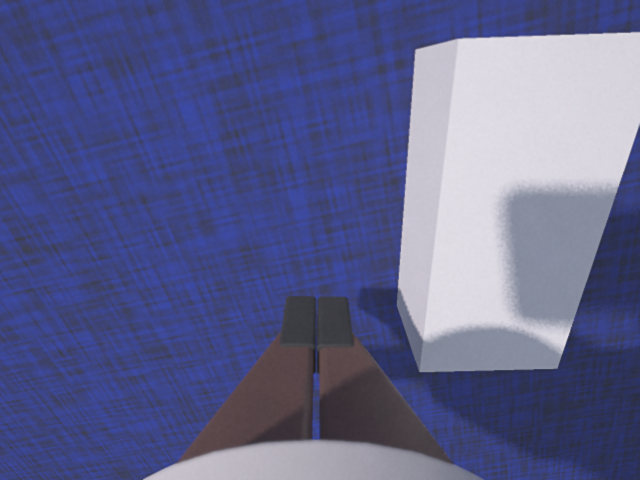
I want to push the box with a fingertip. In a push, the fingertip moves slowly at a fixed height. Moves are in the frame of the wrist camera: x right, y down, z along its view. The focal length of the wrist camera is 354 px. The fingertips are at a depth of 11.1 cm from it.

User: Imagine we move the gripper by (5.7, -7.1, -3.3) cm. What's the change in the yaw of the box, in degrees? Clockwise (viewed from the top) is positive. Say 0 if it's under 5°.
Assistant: 27

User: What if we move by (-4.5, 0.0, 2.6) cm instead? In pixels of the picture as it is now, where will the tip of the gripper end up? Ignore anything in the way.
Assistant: (200, 296)

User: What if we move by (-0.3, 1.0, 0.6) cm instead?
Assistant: (309, 335)

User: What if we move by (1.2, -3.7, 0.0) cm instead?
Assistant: (356, 192)
